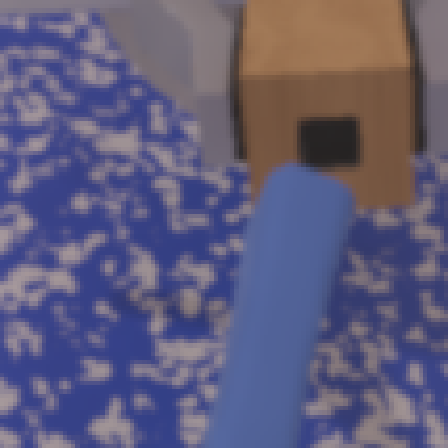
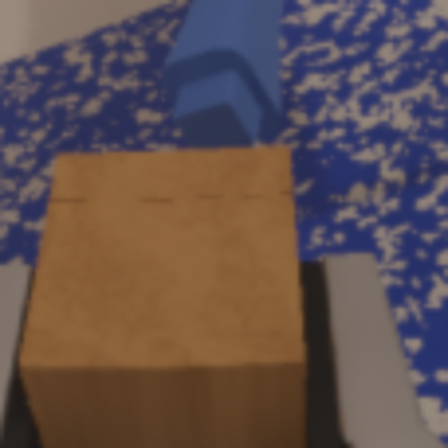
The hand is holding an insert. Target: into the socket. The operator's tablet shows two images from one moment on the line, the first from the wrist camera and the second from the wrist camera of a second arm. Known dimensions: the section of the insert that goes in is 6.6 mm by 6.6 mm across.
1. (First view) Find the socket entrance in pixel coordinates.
[329, 144]
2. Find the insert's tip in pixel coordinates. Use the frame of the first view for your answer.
[304, 193]
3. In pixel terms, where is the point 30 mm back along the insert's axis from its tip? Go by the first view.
[263, 378]
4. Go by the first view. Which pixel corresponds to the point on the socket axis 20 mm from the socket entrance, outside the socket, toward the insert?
[332, 244]
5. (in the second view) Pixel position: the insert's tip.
[214, 132]
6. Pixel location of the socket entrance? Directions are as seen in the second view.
[182, 230]
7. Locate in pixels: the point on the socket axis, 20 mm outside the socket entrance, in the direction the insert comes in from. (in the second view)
[188, 98]
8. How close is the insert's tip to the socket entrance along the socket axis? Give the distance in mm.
12.3 mm
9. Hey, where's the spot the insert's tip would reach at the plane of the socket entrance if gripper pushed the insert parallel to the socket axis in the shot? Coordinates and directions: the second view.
[213, 218]
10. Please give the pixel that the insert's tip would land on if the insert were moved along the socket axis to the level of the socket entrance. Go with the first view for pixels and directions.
[304, 134]
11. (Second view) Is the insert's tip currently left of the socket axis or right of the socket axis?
right
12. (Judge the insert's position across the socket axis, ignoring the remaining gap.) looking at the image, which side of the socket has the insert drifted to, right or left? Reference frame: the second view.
right
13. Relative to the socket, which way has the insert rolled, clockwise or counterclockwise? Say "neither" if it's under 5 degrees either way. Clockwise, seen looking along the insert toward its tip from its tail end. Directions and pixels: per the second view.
clockwise
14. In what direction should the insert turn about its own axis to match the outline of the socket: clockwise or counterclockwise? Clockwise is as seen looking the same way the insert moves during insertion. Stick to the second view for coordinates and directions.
counterclockwise
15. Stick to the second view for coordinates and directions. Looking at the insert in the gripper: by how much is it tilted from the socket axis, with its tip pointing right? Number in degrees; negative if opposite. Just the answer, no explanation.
-6.9
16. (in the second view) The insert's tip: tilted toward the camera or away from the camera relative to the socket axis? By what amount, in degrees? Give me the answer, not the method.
away, 0.8 degrees
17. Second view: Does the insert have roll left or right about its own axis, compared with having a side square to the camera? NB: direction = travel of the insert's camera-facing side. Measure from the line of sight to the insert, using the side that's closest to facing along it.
left
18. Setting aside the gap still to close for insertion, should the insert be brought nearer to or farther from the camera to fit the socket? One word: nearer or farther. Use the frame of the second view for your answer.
farther
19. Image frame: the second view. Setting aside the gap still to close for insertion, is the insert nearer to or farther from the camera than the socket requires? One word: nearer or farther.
nearer
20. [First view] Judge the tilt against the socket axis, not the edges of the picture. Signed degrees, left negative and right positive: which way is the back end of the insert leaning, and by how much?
-7.0°
